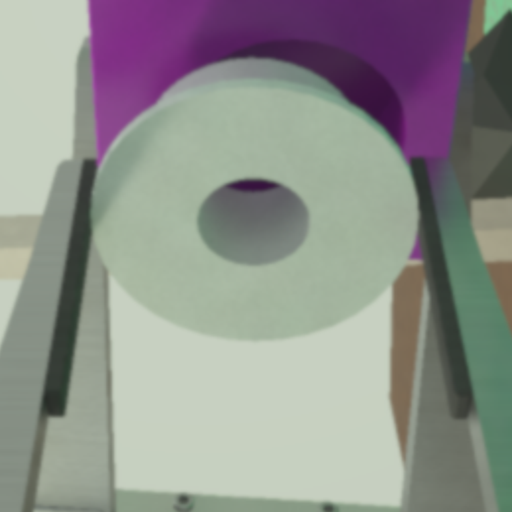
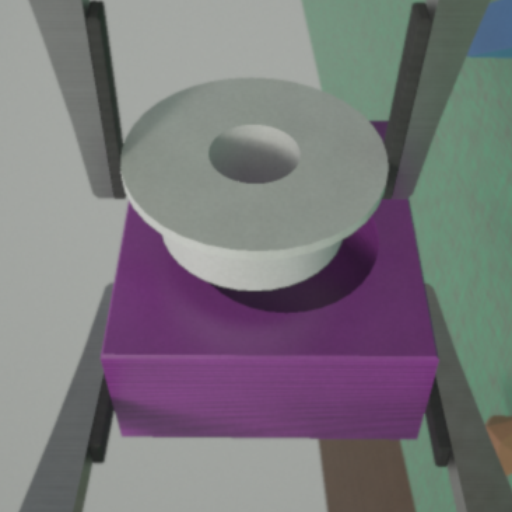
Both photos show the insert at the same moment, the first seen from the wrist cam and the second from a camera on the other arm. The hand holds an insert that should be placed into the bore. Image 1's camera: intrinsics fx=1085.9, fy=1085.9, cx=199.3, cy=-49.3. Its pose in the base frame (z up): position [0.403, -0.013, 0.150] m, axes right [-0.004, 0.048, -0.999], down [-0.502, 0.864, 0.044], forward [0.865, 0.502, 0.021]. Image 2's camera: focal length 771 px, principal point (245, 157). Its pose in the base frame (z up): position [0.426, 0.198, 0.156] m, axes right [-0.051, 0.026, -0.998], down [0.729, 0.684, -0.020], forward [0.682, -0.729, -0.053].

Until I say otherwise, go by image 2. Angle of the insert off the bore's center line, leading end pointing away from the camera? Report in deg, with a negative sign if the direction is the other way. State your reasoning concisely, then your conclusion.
If it were straight, the insert would be seen about 42° from end-on
It's seen about 45° from end-on
Its tail end leans 45 - 42 = 3° farther from the camera, so its leading end points closer to the camera
=> -3
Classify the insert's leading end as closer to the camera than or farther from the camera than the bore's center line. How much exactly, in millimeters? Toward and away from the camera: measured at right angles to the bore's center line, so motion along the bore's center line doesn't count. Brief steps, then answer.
Image 2: leading end at (252, 219), bore at (284, 235)
Image 1: leading end at (252, 151), bore at (291, 133)
Let g be the gap along the axis, d the offset away from image 2's camera, and s the offset to the right in image 2
s ≈ -6.1 mm
In image 2 it looks 2.8 mm out along the axis: 0.66 g + 0.75 d + 0.02 s = 2.8
In image 1 it looks 2.9 mm out along the axis: 0.64 g - 0.77 d + 0.04 s = 2.9
Solving: g = 4.7 mm, d = -0.2 mm
=> 0.2 mm closer
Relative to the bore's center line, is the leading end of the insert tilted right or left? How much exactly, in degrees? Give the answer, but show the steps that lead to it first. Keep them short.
Leading end at (252, 219)
10 mm back along its center line: (253, 180)
If it were straight, that would be at (251, 182)
The difference has a component of 1.9 px right
At about 5.51 px/mm, that's 1.9 / 5.51 = 0.3 mm
Its tail end leans asin(0.3 / 10) = 2° that way, so its leading end points left
=> 2° left
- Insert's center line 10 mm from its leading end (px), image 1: (253, 193)
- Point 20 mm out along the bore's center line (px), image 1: (292, 223)
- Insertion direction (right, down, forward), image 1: [0.07, -0.50, 0.86]
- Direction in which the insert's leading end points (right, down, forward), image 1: [0.03, -0.46, 0.89]
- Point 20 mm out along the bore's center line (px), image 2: (285, 160)
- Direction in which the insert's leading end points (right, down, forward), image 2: [-0.01, 0.76, 0.65]
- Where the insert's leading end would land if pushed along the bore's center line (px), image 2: (252, 235)
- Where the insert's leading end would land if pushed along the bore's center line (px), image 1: (253, 132)
